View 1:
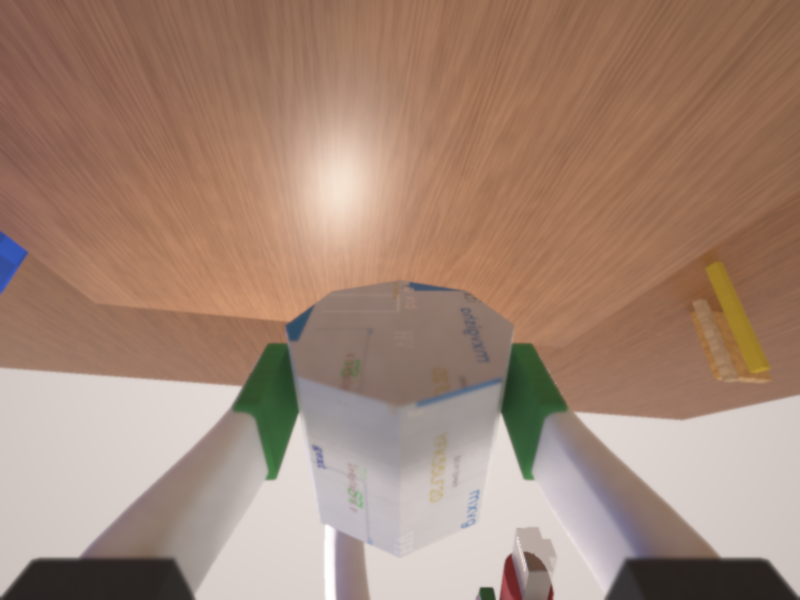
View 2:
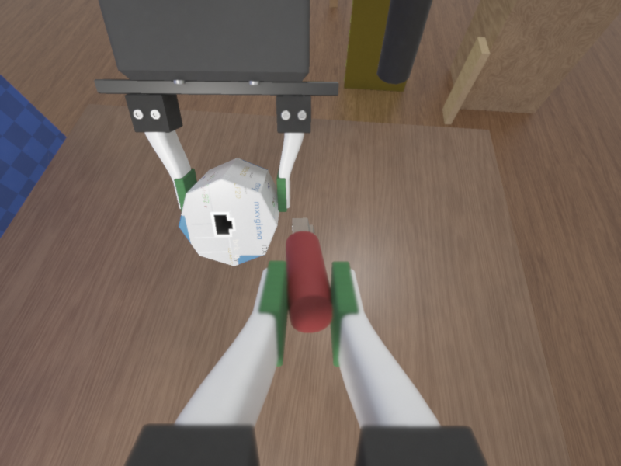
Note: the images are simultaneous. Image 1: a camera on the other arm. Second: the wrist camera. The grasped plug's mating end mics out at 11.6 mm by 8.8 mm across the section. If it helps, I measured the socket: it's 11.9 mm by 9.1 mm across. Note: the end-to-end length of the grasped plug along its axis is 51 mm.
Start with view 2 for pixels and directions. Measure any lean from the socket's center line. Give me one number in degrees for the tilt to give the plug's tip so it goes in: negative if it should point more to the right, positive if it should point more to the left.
-2.7°

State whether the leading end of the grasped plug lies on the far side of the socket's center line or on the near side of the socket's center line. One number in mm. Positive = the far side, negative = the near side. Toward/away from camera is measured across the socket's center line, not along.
-20.9

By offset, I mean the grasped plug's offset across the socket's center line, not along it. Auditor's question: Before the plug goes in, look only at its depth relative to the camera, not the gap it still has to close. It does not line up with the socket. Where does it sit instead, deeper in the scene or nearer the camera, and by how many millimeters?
Nearer the camera, 20.9 mm

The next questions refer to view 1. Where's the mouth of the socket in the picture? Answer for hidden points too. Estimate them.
(388,460)

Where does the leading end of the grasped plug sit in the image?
(534,548)

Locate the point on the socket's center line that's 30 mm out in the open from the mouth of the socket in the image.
(389,528)

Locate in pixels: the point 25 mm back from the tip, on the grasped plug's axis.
(524,595)

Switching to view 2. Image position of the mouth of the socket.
(221,224)

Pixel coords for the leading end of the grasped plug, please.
(300,229)

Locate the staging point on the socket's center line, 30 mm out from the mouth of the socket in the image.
(205,256)

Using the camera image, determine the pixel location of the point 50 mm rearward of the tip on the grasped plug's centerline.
(311,313)

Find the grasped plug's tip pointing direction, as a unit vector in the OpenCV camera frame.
[-0.09, -0.48, 0.87]

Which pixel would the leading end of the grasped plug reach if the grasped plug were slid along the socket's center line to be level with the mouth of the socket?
(299,208)

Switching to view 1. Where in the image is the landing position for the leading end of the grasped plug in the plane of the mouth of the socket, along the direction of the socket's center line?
(550,491)

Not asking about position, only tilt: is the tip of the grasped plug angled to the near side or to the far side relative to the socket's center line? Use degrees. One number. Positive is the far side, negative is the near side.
-0.8

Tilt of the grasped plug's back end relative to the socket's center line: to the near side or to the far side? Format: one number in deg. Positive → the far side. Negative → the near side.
0.8
